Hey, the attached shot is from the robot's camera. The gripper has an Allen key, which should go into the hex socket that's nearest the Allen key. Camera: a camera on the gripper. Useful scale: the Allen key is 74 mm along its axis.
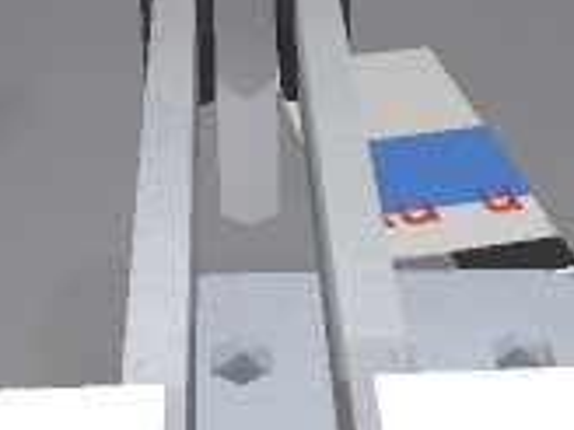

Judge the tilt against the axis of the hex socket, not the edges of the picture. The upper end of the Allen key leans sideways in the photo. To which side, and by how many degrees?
Left, 2°
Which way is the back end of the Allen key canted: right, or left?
It's canted left.
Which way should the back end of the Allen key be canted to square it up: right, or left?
It should be canted right.
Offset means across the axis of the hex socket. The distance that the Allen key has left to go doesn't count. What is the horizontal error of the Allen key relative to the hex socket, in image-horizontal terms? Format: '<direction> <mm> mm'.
right 1.1 mm
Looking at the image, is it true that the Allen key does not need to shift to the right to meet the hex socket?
Yes
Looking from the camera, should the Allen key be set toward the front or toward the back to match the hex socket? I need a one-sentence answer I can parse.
It should be set toward the front.
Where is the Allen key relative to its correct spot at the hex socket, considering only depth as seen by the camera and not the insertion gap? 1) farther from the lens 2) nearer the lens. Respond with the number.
1
